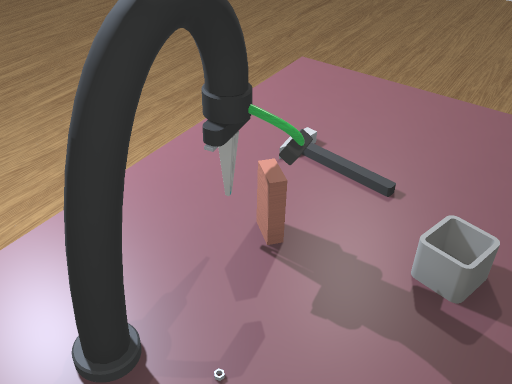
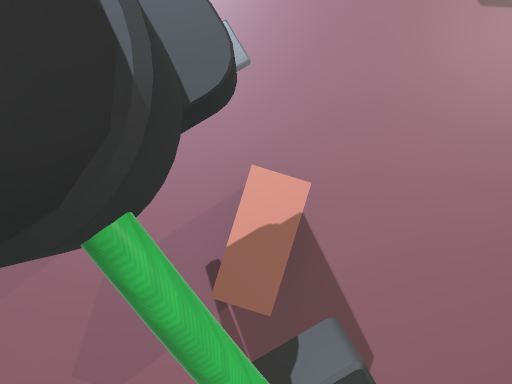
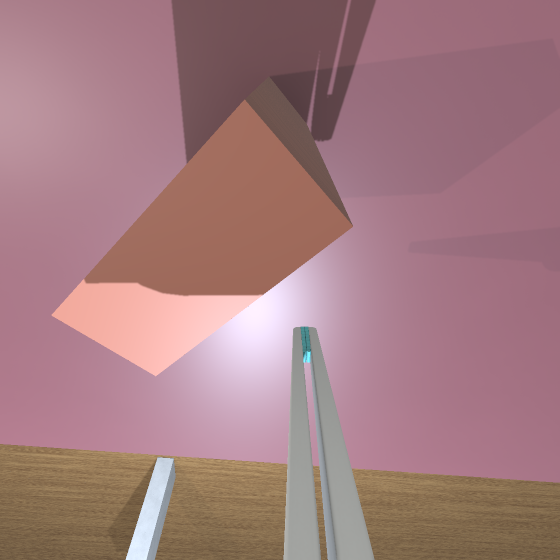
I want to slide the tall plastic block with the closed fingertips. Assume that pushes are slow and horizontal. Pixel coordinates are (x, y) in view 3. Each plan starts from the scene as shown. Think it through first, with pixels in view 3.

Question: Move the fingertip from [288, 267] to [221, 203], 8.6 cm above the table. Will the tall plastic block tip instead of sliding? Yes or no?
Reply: Center of mass: [229, 182]
The push is 8.6 cm up, and the edge of the base is 1.5 cm past the center of mass.
Tipping takes table friction over about 0.2, and most tables have more.
Answer: Yes

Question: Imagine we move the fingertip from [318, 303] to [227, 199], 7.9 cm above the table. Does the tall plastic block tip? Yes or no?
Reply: Center of mass: [229, 182]
The push is 7.9 cm up, and the edge of the base is 1.5 cm past the center of mass.
Tipping takes table friction over about 0.2, and most tables have more.
Answer: Yes
